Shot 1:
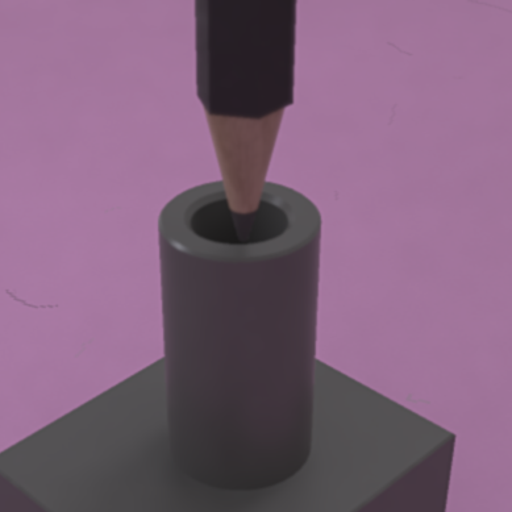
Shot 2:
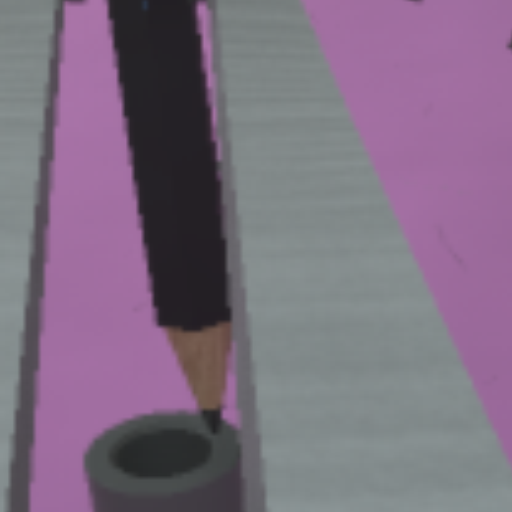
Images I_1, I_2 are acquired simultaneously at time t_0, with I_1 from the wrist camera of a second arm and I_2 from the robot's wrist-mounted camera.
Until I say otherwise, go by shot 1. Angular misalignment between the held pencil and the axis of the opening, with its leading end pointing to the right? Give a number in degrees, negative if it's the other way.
0

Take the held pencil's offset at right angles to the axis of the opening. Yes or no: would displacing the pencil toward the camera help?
No

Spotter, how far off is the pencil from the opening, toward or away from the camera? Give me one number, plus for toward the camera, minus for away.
+6.6 mm
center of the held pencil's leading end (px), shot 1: [243, 239]
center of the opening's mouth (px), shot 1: [239, 216]
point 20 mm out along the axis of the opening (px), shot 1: [238, 58]
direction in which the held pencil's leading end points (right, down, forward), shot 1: [0.04, 0.82, 0.58]
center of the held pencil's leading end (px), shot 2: [215, 432]
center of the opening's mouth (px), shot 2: [163, 449]
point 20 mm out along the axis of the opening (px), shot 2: [140, 310]
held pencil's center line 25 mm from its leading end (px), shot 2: [188, 255]
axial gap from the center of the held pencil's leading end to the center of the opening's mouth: 0.8 mm
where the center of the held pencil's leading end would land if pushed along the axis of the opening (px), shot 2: [215, 437]
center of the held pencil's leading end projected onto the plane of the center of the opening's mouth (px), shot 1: [243, 244]

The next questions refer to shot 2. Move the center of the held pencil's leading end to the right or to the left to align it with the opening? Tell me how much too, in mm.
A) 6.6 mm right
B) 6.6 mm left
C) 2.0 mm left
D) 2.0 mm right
B

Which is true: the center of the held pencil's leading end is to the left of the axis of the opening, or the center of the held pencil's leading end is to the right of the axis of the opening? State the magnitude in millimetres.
6.6 mm right
